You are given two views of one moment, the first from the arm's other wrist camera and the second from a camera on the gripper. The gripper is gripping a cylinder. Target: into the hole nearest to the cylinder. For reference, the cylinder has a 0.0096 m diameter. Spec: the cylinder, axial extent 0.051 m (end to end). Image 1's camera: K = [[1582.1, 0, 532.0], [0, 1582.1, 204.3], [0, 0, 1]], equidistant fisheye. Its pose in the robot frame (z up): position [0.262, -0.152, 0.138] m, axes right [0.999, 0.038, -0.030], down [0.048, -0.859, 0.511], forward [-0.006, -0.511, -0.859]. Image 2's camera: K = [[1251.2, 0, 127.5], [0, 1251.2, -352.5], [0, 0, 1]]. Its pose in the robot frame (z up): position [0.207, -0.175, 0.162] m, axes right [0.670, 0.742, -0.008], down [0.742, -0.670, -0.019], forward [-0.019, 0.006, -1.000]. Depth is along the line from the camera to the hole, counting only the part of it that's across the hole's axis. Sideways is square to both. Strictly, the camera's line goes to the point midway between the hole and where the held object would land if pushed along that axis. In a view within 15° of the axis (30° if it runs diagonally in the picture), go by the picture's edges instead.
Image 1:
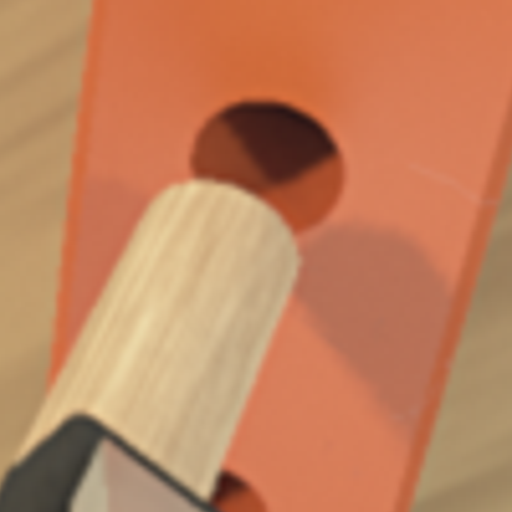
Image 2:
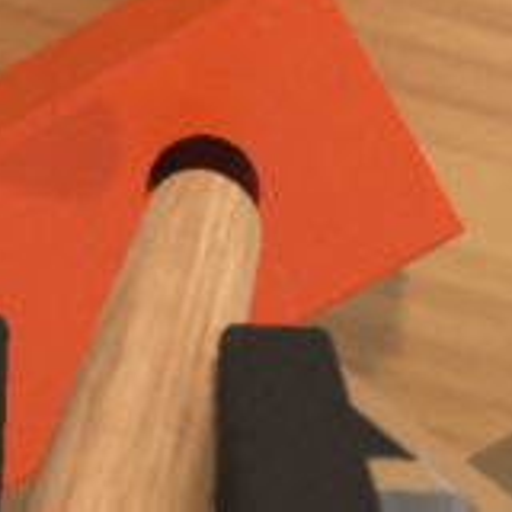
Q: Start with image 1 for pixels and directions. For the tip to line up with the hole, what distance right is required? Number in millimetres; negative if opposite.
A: +1.1
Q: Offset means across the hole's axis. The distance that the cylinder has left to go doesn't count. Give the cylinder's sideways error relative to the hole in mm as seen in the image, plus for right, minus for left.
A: -1.1 mm
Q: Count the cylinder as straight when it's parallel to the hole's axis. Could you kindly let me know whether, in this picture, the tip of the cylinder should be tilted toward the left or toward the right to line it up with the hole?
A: The tip should be tilted toward the left.
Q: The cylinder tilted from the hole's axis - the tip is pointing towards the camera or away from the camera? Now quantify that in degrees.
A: towards, 10°
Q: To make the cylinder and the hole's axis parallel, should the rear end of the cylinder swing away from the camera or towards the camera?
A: towards
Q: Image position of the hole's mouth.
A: (267, 169)
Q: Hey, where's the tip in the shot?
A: (219, 247)
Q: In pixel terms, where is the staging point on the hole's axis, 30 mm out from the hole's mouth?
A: (162, 478)
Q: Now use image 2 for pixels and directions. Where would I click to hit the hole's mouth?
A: (202, 192)
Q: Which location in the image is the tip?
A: (201, 230)
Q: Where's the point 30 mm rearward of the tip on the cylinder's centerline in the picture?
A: (132, 466)
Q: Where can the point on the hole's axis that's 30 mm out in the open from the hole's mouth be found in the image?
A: (226, 388)
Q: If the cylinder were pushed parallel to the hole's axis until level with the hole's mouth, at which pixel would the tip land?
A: (195, 181)
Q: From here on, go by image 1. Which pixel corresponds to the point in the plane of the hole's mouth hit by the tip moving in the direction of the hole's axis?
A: (249, 166)
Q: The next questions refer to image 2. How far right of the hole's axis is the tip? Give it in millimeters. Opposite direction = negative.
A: -0.5
